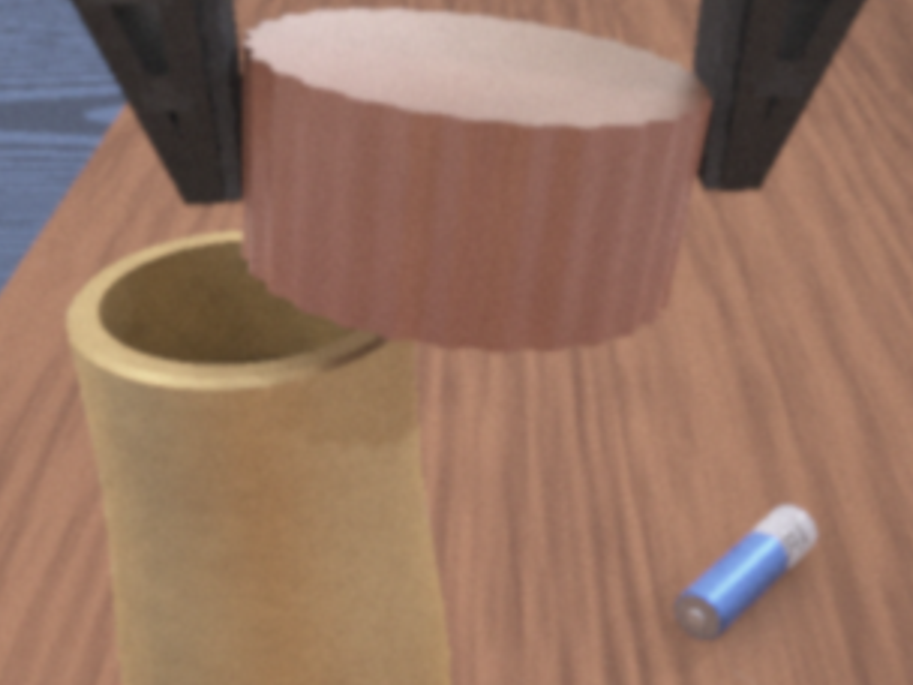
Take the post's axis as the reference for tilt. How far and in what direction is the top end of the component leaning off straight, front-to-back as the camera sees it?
3.7° away from the camera
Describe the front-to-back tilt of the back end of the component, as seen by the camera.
Leaning away from the camera
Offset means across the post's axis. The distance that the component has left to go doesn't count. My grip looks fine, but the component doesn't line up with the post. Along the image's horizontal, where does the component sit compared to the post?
To the right of it.
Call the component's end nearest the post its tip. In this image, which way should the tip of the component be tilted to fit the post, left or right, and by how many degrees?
Right, 7.0 degrees
